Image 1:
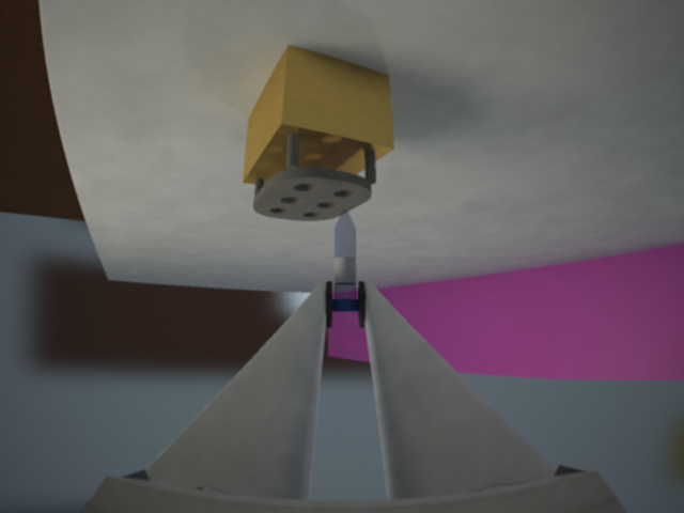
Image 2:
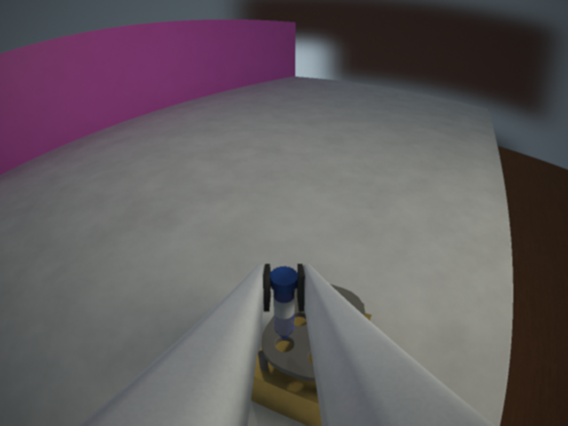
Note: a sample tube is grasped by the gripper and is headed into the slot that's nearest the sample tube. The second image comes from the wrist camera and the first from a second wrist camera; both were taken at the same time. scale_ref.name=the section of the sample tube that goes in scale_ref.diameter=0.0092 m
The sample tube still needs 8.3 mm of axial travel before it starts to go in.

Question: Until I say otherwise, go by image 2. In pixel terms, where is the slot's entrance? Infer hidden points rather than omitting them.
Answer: (284, 343)

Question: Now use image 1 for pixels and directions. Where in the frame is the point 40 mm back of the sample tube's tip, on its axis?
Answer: (345, 301)

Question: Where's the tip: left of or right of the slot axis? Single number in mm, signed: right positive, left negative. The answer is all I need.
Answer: 0

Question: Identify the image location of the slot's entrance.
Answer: (344, 194)

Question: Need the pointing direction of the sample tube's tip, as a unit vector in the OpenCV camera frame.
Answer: [0.00, -0.99, 0.17]

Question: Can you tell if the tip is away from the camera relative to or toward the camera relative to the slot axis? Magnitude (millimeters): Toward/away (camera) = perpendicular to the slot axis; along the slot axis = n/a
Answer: Toward, 2 mm

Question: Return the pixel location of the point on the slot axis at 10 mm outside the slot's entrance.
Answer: (345, 215)

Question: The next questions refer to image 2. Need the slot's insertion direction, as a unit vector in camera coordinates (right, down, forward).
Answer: [0.01, 0.85, 0.53]

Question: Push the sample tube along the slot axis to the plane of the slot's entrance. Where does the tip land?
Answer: (284, 346)

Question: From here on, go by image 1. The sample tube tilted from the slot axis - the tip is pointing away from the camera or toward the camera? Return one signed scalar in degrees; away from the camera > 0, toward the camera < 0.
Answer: 0

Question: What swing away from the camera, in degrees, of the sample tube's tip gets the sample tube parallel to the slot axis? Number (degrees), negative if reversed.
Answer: 0

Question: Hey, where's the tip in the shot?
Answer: (345, 210)

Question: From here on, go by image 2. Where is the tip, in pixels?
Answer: (284, 337)

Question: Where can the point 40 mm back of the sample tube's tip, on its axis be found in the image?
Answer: (283, 283)

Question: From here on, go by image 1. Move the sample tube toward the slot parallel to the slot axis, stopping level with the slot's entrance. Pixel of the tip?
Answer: (345, 193)

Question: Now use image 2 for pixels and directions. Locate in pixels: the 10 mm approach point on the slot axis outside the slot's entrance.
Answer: (284, 333)

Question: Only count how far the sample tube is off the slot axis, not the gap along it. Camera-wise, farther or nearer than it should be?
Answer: Nearer

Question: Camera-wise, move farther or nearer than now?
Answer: Farther
